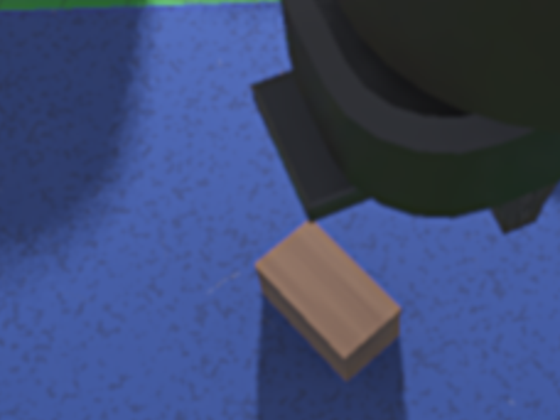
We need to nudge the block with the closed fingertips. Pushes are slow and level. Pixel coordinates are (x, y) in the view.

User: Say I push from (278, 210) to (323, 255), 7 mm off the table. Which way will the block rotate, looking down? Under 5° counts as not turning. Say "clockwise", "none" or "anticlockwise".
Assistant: clockwise
